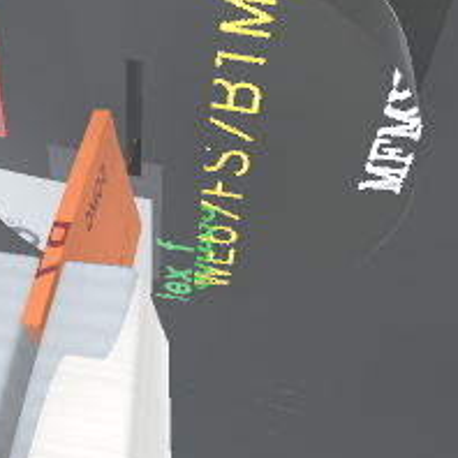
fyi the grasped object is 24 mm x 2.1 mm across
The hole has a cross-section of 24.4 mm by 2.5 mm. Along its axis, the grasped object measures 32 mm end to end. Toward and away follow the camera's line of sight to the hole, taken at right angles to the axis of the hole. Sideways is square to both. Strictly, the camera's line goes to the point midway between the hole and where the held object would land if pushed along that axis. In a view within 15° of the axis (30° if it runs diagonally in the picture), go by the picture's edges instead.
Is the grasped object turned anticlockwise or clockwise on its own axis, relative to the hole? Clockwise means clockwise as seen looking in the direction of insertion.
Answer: anticlockwise

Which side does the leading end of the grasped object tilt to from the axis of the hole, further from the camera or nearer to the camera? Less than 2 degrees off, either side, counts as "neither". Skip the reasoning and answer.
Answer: neither

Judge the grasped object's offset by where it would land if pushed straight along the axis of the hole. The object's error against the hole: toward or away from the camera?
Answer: Away

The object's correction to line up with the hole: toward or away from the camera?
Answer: Toward

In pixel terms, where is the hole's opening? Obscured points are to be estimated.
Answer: (133, 122)

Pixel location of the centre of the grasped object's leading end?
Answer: (120, 171)

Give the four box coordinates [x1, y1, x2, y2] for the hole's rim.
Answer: [125, 58, 143, 177]

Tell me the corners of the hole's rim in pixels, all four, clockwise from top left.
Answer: (125, 58), (143, 61), (141, 177), (126, 174)

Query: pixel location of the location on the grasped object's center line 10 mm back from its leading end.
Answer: (103, 227)

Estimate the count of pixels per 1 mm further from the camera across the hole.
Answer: 4.6

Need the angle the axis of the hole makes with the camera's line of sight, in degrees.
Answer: 46 degrees

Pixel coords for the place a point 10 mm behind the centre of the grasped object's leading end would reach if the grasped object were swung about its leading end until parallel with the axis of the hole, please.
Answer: (103, 227)

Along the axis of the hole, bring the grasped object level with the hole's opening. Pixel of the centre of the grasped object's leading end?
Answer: (133, 128)

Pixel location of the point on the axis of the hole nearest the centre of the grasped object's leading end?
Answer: (120, 166)
